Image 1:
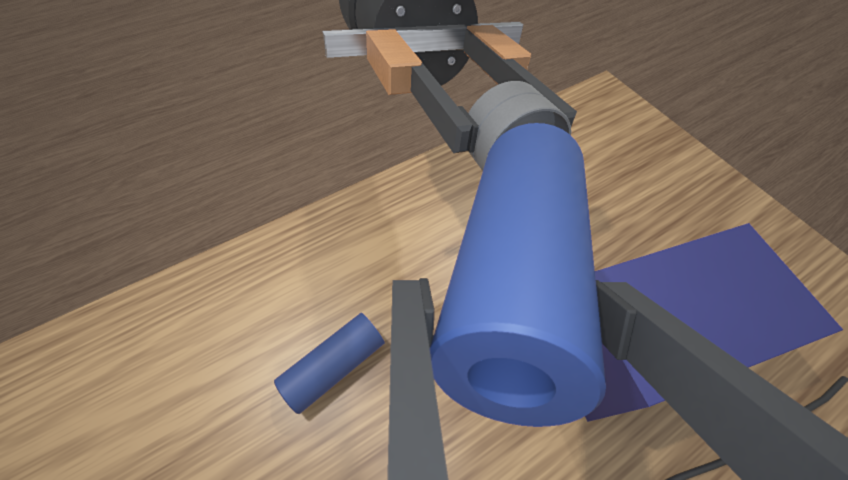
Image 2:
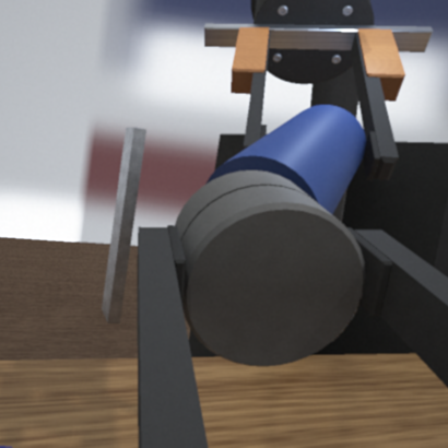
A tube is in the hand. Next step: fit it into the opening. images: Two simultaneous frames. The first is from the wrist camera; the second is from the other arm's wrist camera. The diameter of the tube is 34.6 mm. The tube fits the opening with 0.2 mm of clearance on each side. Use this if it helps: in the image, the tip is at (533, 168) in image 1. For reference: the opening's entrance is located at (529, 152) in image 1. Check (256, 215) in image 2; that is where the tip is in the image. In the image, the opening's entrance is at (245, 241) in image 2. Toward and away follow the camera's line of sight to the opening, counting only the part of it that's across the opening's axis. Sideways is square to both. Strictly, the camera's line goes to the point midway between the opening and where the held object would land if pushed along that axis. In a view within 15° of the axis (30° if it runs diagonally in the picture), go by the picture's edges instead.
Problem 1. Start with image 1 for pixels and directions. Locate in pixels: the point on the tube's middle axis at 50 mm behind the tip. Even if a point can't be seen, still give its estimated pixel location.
(523, 258)

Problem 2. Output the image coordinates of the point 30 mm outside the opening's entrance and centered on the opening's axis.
(572, 199)

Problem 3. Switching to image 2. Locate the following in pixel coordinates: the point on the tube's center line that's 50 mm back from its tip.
(302, 166)

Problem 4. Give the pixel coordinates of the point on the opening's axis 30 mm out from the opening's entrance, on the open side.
(221, 201)

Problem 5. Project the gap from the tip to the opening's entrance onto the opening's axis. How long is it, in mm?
12.7 mm

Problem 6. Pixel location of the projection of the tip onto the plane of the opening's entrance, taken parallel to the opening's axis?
(270, 233)

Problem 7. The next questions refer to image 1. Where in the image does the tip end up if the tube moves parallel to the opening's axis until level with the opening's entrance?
(516, 150)

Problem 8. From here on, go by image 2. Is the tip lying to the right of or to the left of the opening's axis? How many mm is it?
right, 6.4 mm

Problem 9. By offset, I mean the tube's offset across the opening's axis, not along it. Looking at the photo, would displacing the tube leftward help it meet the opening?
Yes

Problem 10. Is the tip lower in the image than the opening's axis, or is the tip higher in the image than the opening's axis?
higher

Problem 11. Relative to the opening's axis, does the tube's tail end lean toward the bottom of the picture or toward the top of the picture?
up

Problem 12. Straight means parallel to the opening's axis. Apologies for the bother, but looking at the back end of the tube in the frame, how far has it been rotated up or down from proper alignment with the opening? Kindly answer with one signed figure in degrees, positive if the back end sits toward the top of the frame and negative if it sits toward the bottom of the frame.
+3°

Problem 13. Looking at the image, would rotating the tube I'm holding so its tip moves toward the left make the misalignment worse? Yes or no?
Yes
